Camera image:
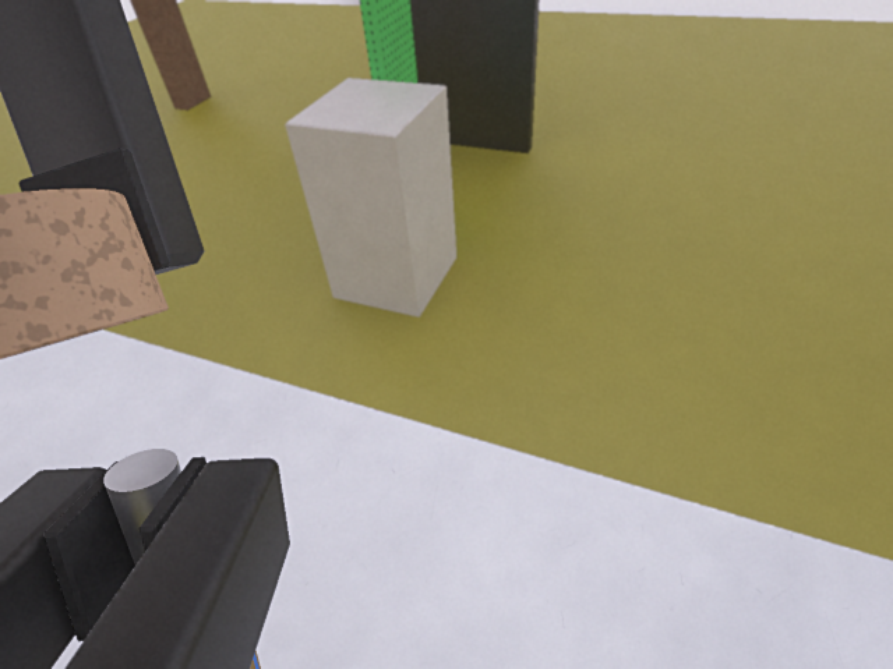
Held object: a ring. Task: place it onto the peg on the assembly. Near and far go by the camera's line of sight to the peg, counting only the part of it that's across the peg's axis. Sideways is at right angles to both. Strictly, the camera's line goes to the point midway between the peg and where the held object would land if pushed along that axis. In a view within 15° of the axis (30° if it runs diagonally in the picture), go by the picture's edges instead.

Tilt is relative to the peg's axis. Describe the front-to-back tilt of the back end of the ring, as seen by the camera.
Leaning away from the camera
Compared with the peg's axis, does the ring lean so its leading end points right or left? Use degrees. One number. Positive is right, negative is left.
3
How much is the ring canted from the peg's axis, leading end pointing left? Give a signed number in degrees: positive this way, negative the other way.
-3
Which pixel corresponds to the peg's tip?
(141, 469)
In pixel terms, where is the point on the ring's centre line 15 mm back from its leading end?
(3, 239)
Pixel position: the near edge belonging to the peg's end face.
(148, 486)
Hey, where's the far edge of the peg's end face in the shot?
(135, 453)
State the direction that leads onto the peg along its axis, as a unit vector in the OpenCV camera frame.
[0.02, 0.90, 0.43]
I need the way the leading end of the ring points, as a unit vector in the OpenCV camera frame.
[0.28, 0.94, 0.18]
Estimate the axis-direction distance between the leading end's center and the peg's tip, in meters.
0.0229 m
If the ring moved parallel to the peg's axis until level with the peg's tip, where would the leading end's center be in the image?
(100, 474)
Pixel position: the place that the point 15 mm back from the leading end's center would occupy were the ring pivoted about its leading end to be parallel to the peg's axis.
(10, 238)
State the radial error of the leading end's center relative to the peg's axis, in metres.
0.0061 m
